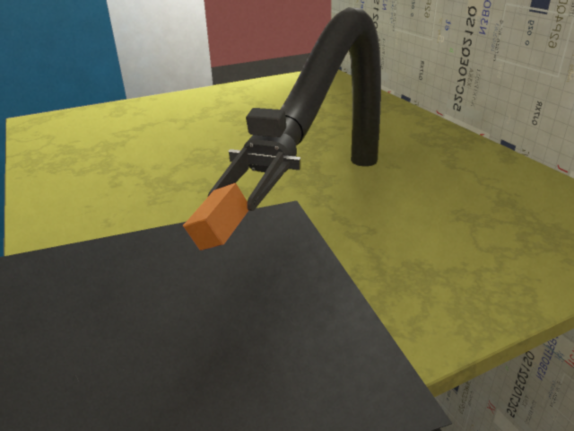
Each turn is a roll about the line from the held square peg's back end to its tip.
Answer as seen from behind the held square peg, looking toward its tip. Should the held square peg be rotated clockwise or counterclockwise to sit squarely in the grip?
Counterclockwise
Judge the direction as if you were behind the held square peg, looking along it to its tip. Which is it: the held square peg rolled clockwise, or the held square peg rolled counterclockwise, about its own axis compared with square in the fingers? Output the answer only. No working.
Clockwise
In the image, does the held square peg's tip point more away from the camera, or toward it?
Toward
